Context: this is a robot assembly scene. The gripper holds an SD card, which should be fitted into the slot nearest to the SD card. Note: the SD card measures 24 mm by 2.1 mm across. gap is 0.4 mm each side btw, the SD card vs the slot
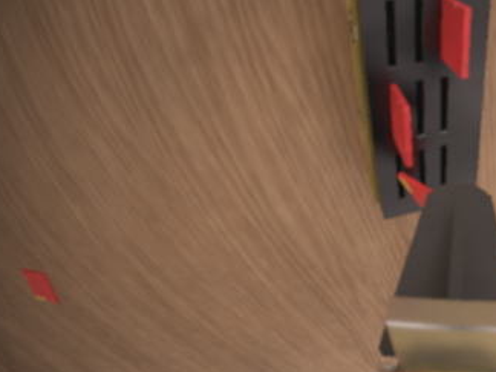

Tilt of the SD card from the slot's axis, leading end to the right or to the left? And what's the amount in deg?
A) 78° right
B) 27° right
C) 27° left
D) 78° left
C

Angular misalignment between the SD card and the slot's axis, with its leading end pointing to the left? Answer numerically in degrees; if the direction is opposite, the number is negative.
+27

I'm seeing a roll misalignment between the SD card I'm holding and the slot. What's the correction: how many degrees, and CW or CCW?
25° CW

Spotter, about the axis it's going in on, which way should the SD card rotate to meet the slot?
Clockwise

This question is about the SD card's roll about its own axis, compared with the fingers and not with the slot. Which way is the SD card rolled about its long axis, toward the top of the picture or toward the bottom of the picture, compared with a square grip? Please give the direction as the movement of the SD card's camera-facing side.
down

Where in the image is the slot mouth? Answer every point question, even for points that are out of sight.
[400, 177]

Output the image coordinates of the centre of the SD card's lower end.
[410, 189]

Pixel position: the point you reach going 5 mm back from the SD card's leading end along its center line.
[418, 194]

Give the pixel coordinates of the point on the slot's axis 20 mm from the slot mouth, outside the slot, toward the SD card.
[413, 207]

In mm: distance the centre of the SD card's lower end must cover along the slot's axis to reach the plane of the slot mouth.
8.7 mm

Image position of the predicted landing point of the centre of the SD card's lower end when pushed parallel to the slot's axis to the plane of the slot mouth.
[404, 176]
